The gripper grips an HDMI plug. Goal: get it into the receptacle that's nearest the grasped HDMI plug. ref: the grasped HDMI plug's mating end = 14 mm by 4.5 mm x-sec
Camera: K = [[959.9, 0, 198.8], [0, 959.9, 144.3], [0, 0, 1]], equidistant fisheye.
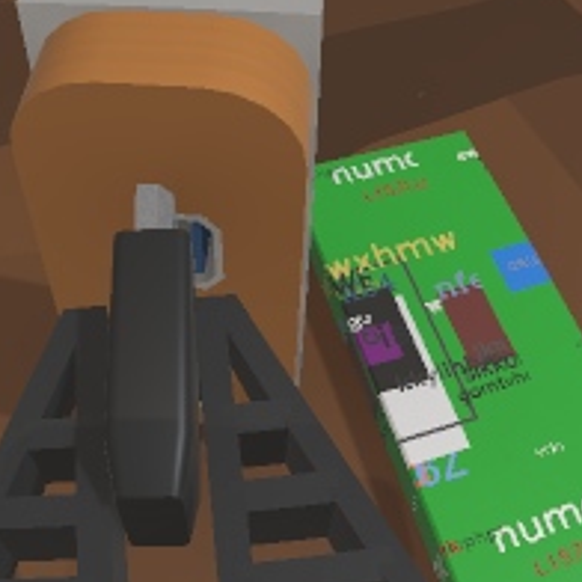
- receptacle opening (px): (196, 253)
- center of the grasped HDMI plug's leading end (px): (159, 218)
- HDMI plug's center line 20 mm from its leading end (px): (156, 352)
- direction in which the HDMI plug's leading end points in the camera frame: [-0.01, -0.73, 0.69]
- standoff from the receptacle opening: 2.6 mm
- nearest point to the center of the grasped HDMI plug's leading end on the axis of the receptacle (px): (194, 268)
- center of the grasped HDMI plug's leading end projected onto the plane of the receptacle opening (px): (162, 203)
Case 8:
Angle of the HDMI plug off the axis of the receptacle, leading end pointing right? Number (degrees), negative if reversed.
-8
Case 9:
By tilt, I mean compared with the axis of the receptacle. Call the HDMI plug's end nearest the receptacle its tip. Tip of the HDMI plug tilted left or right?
Left
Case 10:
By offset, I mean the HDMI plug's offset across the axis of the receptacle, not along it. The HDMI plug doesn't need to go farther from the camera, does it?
Yes, it does.
